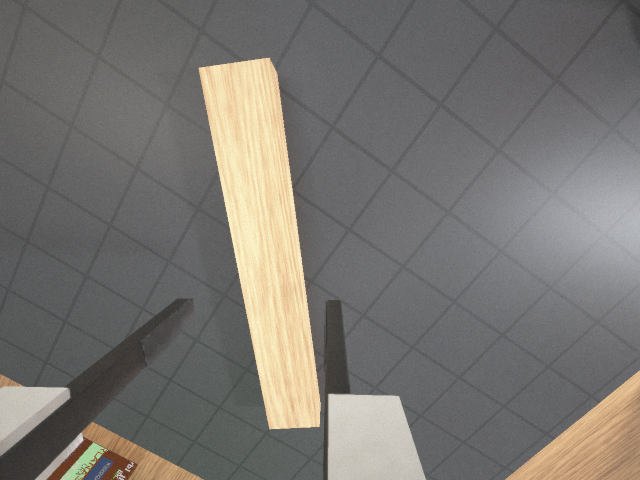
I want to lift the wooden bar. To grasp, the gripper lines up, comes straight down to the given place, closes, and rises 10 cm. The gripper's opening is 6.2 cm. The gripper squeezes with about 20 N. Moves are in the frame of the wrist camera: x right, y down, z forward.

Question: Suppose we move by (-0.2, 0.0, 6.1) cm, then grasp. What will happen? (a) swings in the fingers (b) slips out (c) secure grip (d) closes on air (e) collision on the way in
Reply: c

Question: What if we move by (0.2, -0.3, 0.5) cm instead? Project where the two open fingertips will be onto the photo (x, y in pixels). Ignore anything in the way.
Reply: (202, 299) and (328, 300)

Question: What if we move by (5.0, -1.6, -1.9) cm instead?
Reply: (294, 282) and (454, 283)

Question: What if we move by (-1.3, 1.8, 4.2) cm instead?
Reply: (207, 318) and (303, 319)

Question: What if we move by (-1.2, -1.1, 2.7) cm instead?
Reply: (198, 276) and (303, 276)

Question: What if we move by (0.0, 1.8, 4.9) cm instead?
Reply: (231, 314) and (323, 315)

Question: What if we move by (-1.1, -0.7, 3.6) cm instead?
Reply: (206, 281) and (306, 282)
